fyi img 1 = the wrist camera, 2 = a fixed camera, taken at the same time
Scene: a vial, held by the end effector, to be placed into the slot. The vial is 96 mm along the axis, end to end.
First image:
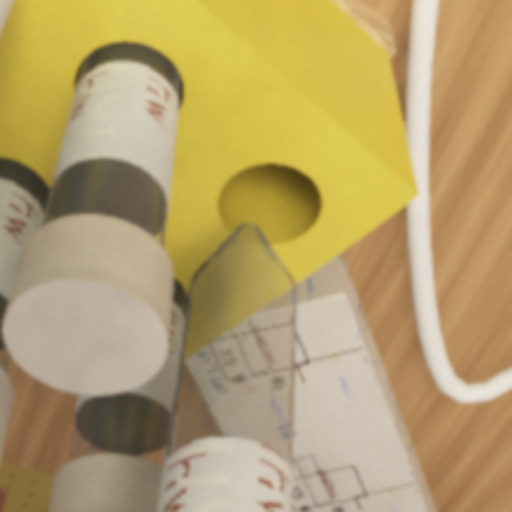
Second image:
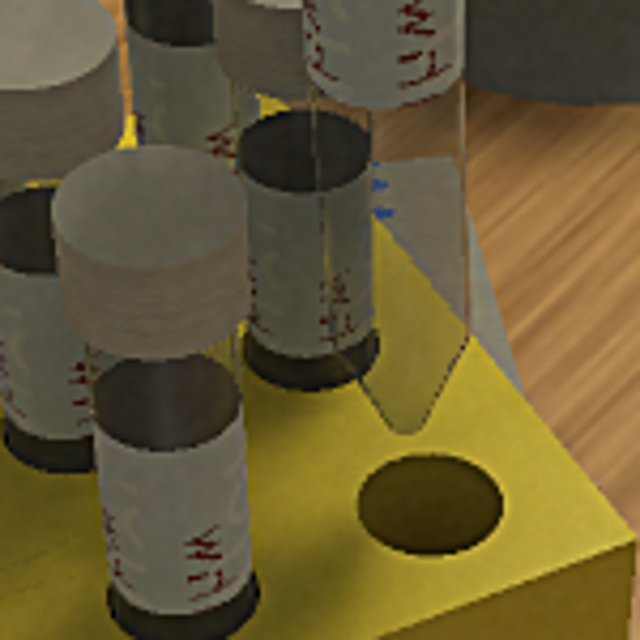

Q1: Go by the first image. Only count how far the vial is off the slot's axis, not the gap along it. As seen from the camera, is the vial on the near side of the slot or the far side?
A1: near
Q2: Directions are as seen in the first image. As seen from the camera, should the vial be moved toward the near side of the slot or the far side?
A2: far
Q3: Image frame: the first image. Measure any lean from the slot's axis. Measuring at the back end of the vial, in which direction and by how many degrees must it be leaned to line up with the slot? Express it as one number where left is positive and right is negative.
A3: -2.7°
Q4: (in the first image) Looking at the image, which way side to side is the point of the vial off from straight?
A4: Right
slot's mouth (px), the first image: [269, 205]
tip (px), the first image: [248, 232]
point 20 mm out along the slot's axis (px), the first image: [271, 288]
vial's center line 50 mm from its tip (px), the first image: [226, 491]
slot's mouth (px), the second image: [430, 504]
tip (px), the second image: [406, 424]
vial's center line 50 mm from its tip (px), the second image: [384, 42]
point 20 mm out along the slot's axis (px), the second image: [431, 371]
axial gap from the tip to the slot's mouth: 9.5 mm
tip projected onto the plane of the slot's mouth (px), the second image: [406, 485]
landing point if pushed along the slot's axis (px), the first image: [248, 194]
